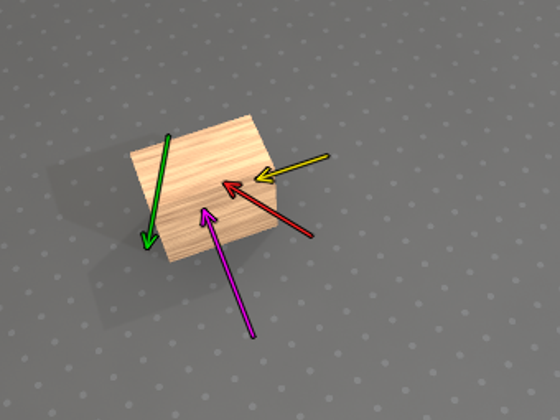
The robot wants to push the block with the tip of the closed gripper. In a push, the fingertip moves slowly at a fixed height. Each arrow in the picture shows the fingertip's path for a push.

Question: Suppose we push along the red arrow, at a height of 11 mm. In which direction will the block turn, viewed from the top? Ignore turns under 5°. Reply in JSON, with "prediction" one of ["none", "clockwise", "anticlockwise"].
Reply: {"prediction": "anticlockwise"}
